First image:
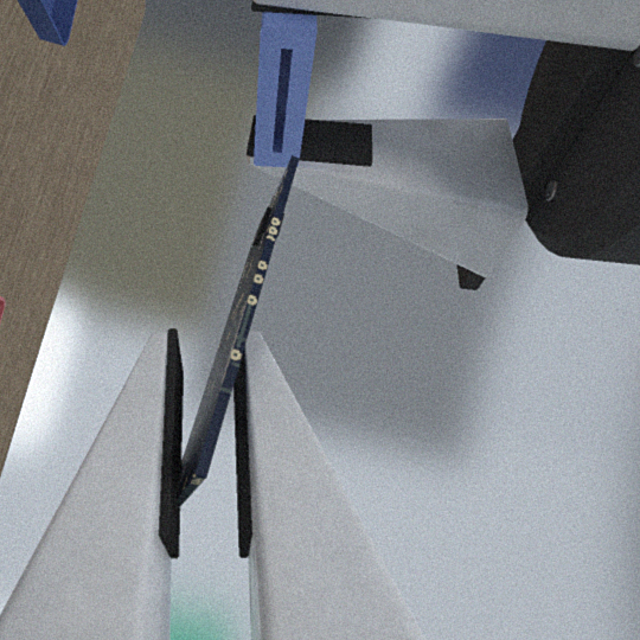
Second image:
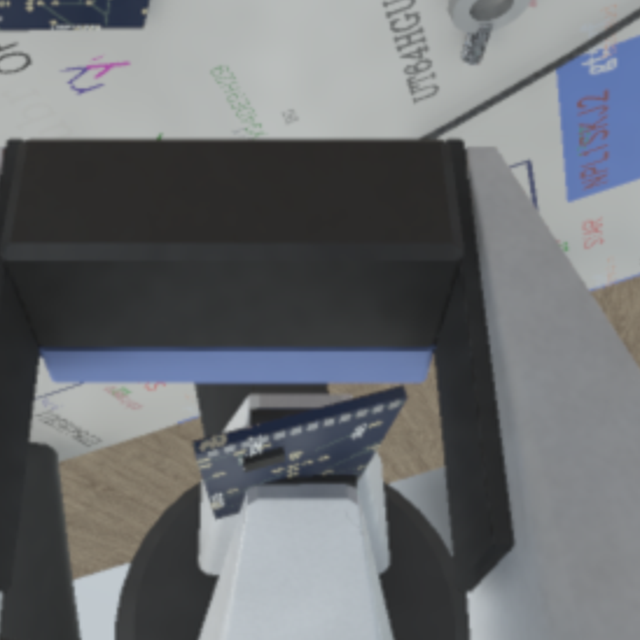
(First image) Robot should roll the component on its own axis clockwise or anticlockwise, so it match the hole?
anticlockwise
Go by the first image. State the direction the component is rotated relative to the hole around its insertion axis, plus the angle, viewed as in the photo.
clockwise, 15°
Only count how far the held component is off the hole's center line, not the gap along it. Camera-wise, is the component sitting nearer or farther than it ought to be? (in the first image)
farther
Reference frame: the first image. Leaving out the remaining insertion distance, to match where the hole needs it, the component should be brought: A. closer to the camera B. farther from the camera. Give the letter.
A
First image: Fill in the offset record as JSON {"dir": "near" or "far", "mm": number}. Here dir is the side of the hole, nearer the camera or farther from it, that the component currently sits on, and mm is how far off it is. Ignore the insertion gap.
{"dir": "far", "mm": 7}
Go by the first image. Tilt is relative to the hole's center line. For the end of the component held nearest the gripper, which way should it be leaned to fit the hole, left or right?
right
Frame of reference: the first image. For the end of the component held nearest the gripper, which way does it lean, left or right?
left
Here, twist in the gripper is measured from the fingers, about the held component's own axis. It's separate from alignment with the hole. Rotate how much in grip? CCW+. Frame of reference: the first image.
+15°
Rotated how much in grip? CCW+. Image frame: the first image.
-15°
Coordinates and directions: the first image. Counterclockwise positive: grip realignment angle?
+15°
